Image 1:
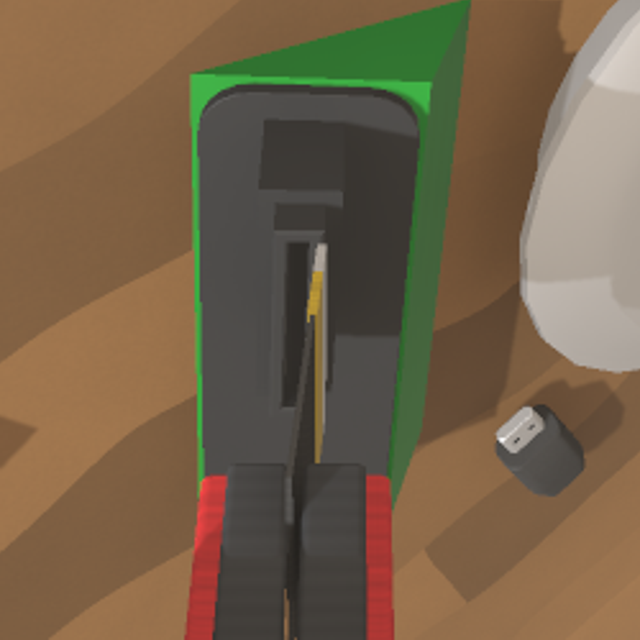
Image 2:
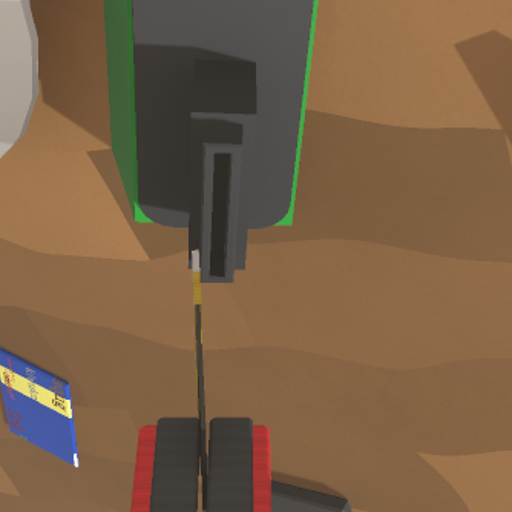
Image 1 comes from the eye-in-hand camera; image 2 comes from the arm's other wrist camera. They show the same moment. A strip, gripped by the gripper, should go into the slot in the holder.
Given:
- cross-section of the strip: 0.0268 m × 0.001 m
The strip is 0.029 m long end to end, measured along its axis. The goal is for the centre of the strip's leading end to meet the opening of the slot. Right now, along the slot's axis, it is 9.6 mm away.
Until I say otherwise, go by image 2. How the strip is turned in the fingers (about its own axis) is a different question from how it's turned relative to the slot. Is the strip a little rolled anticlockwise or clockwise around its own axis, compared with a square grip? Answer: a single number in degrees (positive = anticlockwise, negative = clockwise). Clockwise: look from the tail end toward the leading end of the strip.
2

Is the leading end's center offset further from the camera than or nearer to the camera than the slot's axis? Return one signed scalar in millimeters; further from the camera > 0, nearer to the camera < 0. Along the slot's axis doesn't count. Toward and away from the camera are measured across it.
10

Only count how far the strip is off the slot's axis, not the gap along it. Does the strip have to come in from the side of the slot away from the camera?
Yes

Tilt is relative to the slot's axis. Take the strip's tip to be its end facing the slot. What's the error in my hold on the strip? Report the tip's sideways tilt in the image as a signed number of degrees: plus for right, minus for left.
-5°
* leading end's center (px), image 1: [321, 333]
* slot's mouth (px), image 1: [295, 330]
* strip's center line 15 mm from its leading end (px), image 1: [306, 444]
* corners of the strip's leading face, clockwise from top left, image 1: [317, 245], [326, 245], [325, 414], [316, 413]
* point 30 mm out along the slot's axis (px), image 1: [285, 550]
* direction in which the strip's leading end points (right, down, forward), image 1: [0.00, -0.55, 0.84]
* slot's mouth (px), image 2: [219, 219]
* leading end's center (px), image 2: [196, 307]
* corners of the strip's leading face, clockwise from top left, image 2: [191, 251], [198, 250], [201, 357], [194, 358]
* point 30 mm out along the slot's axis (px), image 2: [213, 384]
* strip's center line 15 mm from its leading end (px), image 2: [200, 391]
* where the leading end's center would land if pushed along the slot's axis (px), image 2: [199, 260]
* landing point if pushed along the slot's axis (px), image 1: [323, 271]

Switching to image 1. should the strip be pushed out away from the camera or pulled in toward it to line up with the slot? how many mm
pushed out away from the camera, 10 mm

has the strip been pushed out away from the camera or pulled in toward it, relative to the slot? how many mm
pulled in toward the camera, 10 mm
